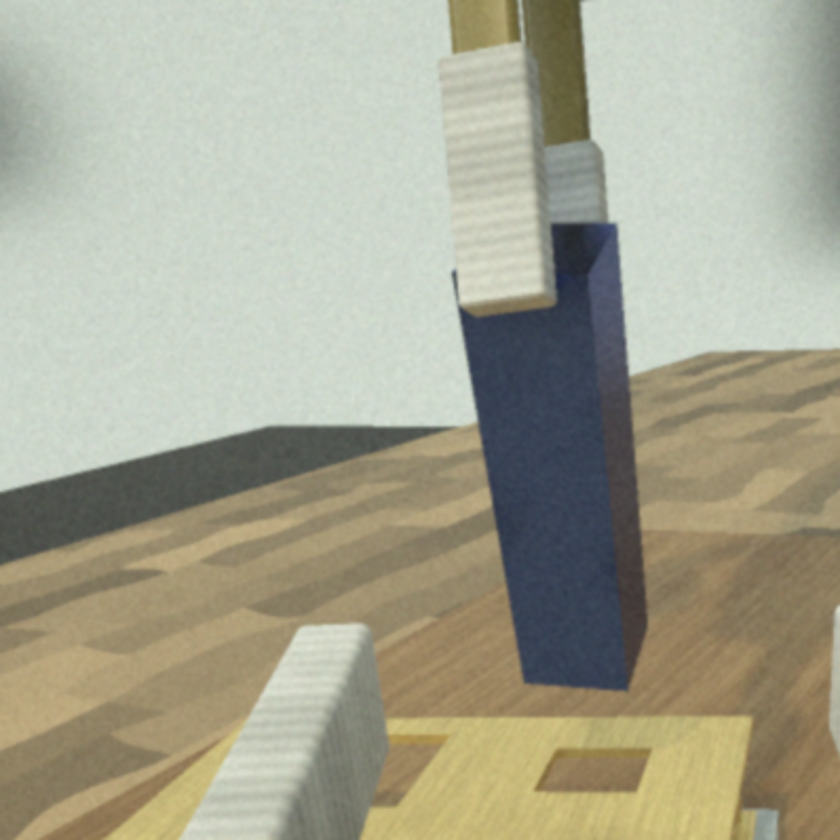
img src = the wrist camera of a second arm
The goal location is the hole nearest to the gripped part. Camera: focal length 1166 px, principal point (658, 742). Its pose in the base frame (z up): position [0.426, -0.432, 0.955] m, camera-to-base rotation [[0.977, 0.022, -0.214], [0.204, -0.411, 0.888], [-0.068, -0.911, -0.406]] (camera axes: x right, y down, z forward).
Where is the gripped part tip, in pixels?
(587, 654)
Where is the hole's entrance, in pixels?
(594, 769)
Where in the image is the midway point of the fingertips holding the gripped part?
(547, 333)
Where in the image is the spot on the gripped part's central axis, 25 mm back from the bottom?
(575, 554)
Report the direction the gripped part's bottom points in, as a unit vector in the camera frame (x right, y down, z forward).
[0.06, 0.73, 0.68]
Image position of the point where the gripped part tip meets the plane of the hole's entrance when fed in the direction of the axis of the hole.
(598, 766)
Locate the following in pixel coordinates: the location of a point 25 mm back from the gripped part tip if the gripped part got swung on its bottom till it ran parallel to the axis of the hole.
(575, 536)
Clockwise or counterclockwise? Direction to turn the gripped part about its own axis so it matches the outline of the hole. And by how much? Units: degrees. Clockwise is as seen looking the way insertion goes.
Counterclockwise, 3 deg
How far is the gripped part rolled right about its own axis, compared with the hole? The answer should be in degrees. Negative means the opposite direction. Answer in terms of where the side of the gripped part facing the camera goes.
-3
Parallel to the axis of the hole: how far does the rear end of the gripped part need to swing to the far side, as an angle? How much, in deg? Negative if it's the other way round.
19
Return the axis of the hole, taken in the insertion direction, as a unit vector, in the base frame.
[0.00, 0.00, -1.00]
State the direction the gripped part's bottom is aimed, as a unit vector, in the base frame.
[-0.08, 0.32, -0.95]
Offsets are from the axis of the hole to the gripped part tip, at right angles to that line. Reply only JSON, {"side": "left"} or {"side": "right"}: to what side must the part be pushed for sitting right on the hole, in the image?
{"side": "left"}
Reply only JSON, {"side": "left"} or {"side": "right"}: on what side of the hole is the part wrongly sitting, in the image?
{"side": "right"}
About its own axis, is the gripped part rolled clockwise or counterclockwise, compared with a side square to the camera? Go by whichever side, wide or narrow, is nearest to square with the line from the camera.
Clockwise
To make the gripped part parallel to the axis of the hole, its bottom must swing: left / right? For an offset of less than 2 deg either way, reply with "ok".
ok
